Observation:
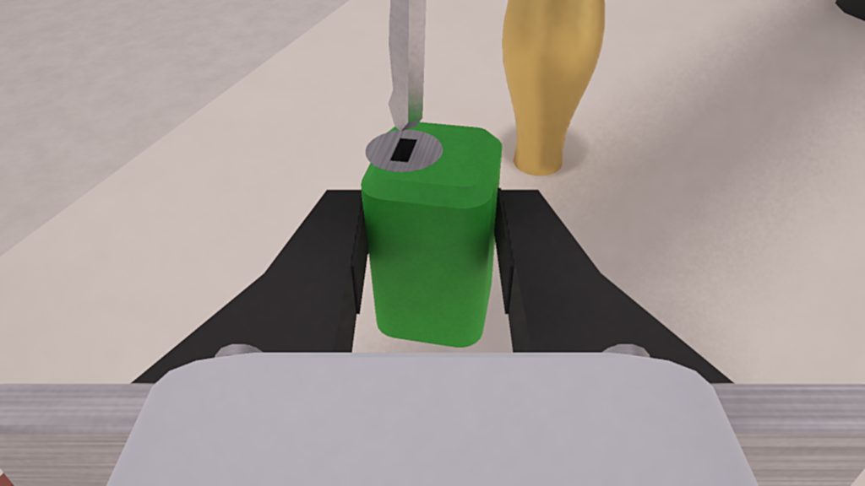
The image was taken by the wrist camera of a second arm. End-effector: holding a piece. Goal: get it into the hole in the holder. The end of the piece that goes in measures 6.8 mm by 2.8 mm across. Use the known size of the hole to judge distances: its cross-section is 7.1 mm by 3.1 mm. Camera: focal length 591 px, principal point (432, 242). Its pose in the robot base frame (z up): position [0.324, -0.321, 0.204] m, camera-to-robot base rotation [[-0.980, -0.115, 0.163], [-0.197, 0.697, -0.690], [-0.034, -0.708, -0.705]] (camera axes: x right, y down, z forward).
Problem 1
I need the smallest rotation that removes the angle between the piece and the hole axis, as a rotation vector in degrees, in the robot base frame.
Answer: [2, 3, 0]
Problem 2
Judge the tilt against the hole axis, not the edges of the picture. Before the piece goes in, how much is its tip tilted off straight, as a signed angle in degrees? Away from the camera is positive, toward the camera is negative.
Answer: +3°
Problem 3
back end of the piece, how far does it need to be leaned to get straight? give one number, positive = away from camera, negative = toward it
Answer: +3°
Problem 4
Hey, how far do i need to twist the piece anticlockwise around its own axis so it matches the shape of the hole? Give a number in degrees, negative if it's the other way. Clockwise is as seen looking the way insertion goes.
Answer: -43
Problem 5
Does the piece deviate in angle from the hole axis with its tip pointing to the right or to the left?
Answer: left
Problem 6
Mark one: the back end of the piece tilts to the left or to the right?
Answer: right
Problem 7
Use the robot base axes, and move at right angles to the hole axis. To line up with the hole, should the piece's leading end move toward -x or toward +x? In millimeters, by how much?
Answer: -x, 0.5 mm
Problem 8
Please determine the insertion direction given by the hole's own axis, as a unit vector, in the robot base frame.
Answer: [0.01, 0.06, -1.00]
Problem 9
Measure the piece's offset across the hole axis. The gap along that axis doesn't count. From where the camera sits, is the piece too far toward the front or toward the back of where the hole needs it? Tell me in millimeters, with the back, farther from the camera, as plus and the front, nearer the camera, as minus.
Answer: +3.3 mm
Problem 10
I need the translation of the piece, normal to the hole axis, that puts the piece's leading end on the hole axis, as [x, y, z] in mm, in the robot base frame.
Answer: [-0.5, 3.2, 0.2]
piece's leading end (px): (404, 126)
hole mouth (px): (403, 150)
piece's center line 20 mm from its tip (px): (405, 6)
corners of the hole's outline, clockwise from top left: (400, 138), (417, 139), (408, 162), (389, 160)
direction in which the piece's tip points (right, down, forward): [-0.04, 0.71, 0.70]
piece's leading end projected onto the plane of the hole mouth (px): (405, 139)
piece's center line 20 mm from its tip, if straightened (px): (398, 3)
